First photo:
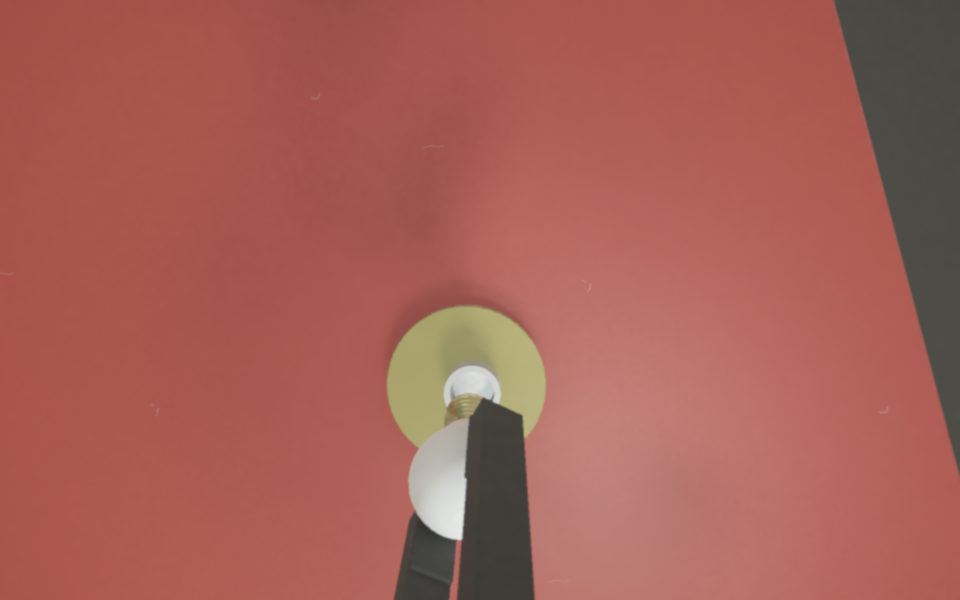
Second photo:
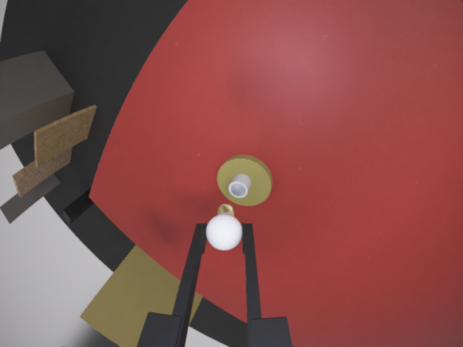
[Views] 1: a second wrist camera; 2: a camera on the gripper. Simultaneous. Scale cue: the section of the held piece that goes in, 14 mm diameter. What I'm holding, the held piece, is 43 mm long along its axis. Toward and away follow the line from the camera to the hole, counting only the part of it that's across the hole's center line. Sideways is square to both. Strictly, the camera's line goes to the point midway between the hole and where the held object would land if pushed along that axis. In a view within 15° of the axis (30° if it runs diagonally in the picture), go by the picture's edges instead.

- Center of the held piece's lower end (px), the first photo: [469, 413]
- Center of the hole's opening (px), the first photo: [472, 393]
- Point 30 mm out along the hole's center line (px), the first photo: [467, 413]
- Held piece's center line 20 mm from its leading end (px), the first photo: [466, 455]
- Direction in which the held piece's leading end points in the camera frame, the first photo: [0.02, -0.36, 0.93]
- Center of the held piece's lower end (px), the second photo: [226, 210]
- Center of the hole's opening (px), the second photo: [238, 189]
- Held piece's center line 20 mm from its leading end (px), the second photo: [224, 224]
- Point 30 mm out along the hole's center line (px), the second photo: [228, 209]
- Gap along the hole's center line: 32 mm
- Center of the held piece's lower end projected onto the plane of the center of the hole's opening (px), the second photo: [237, 189]
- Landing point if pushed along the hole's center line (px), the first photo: [474, 391]

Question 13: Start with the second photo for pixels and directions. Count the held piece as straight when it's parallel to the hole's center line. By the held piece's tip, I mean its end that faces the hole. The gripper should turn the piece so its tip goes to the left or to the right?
So the tip goes to the right.

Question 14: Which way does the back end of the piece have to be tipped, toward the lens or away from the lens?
Away from the lens
